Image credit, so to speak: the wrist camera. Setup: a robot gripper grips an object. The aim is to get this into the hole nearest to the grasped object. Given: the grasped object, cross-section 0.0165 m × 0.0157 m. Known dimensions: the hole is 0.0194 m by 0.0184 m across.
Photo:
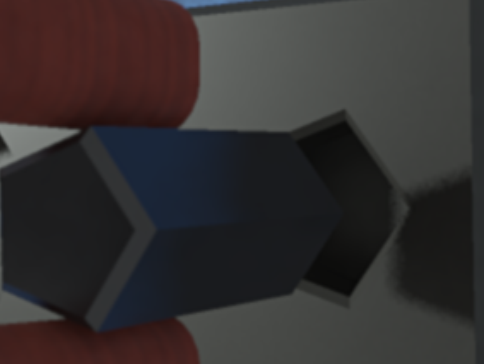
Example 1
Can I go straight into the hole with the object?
Yes. It's lined up and straight, so guide it straight in.
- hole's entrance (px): (317, 209)
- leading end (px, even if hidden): (271, 213)
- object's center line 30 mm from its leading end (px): (102, 226)
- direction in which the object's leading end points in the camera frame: [0.55, -0.04, 0.83]
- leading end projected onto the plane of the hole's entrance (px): (317, 209)
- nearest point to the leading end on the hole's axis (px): (272, 213)
